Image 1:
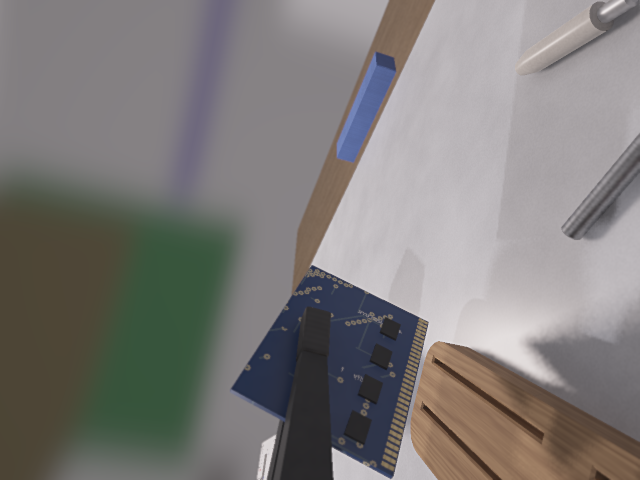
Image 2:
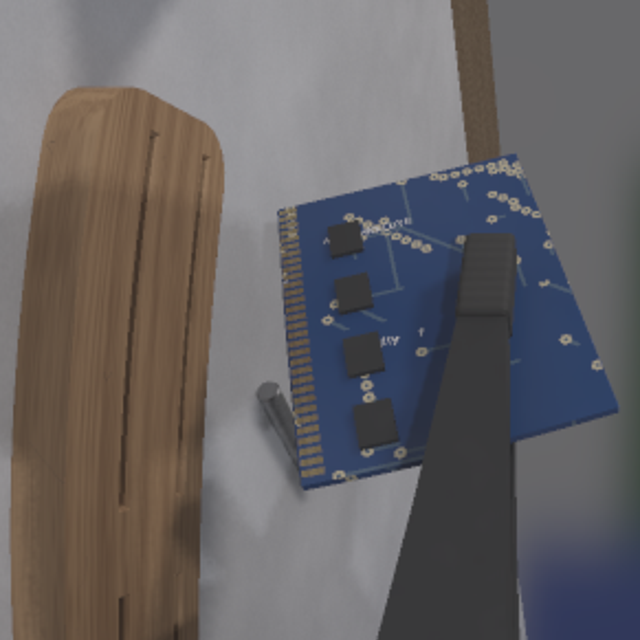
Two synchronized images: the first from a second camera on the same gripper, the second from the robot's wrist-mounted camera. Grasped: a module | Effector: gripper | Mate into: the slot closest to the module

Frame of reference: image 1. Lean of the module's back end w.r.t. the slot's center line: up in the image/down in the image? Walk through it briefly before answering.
Leading end at (413, 387)
30 mm back along its center line: (329, 344)
If it were straight, that would be at (324, 371)
The difference has a component of 28.0 px up in the image
At about 3.23 px/mm, that's 28.0 / 3.23 = 8.7 mm
Its back end leans asin(8.7 / 30) = 17° that way, so its leading end points down in the image
=> up
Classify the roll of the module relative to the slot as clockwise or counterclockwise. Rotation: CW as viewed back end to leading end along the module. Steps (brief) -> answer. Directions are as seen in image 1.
Across its leading end, its midline runs from (393, 474) to (427, 325)
Matched to the slot, that would run from (426, 420) to (405, 365)
So it's rolled about 37° clockwise
=> clockwise
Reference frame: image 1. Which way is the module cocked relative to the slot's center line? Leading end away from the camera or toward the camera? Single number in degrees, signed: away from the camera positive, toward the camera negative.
-14
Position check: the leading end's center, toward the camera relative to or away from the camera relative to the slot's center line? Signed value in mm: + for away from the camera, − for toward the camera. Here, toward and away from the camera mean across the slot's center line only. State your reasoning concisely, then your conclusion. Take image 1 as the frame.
Image 1: leading end at (413, 387), slot at (475, 390)
Image 2: leading end at (286, 332), slot at (189, 326)
Let g be the gap along the axis, d the offset away from image 1's camera, and s the offset downward in image 1
s ≈ 2.6 mm
In image 1 it looks 18.7 mm out along the axis: 0.84 g + 0.55 d - 0.01 s = 18.7
In image 2 it looks -0.9 mm across the axis (down is positive): -0.95 d + 0.31 s = -0.9
Solving: g = 21.1 mm, d = 1.8 mm
=> 1.8
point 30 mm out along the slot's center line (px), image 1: (391, 374)
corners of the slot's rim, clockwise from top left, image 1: (434, 357), (540, 431), (538, 439), (433, 362)
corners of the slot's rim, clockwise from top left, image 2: (203, 161), (208, 163), (183, 488), (177, 489)
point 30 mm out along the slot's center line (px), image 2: (338, 342)
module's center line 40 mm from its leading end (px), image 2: (508, 279)
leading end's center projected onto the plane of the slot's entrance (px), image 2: (182, 320)
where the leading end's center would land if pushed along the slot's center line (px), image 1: (471, 397)
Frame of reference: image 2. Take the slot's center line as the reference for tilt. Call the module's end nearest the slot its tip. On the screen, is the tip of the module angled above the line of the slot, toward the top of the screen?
No
